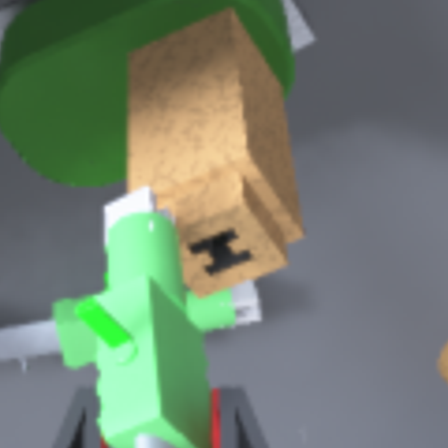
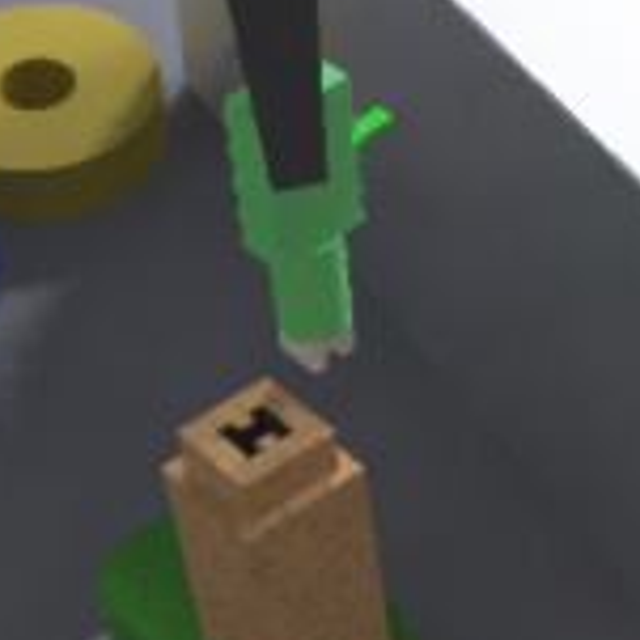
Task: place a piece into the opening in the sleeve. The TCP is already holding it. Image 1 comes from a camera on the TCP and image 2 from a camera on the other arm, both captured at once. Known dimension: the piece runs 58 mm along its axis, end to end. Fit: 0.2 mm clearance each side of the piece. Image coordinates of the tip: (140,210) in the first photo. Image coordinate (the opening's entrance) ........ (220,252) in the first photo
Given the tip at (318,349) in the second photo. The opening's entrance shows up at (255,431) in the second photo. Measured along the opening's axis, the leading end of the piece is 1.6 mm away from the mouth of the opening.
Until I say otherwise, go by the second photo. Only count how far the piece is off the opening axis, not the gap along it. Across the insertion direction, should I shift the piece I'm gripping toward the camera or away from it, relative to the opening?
I should shift it toward the camera.

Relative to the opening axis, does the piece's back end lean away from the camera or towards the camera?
towards

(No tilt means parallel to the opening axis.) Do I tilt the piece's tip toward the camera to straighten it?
Yes.

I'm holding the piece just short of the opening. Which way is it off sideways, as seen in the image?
Right.

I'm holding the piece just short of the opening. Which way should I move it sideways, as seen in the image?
Left.

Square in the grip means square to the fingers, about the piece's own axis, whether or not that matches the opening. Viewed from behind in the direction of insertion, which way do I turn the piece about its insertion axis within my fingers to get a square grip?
Clockwise

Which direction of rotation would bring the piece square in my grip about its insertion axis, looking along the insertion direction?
Clockwise
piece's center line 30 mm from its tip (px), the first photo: (157,398)
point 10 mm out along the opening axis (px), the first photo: (225,309)
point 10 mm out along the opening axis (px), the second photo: (242,365)
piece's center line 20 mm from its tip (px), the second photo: (302,217)
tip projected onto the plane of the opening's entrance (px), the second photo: (320,359)
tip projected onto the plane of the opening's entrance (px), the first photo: (140,201)

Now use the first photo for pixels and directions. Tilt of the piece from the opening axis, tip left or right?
left

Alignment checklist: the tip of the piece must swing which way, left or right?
right
